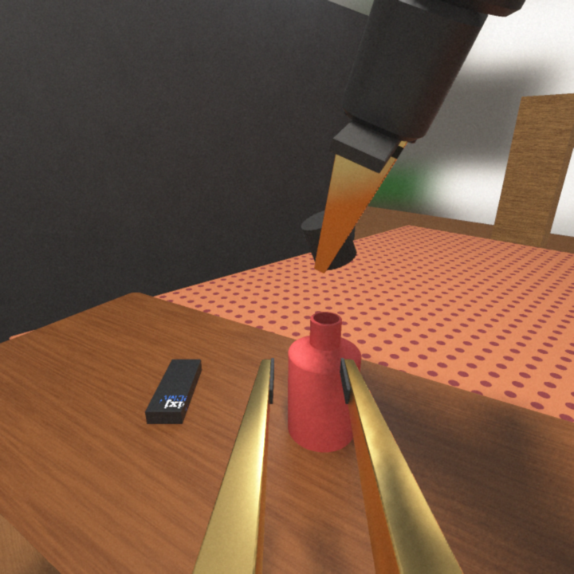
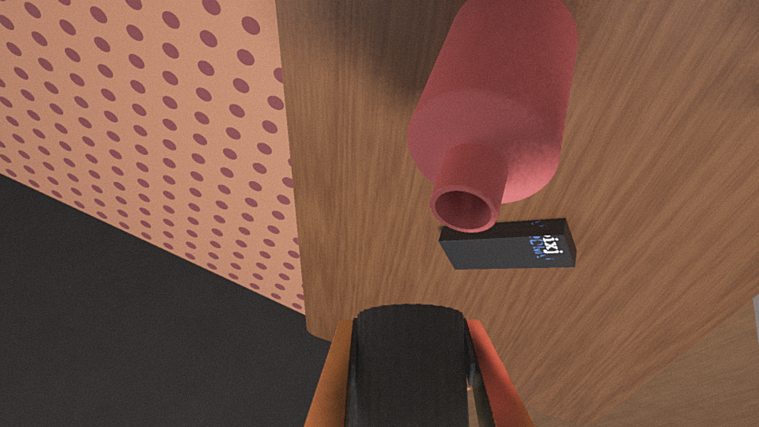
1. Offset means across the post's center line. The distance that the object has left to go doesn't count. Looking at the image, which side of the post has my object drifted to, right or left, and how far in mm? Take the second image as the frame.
Left, 5 mm
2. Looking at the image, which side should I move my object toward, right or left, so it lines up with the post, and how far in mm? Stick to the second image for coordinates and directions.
Right, 5 mm
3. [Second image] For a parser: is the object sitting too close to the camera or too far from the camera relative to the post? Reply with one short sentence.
It is too close to the camera.
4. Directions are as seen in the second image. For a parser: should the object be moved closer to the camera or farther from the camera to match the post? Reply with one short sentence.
It should be moved farther from the camera.
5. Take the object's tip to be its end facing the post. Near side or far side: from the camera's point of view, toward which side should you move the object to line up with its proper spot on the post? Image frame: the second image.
Far side
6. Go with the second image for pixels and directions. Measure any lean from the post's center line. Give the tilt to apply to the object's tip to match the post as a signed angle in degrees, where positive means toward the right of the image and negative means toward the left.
+18°
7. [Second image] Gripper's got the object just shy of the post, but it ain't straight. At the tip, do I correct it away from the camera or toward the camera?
Away
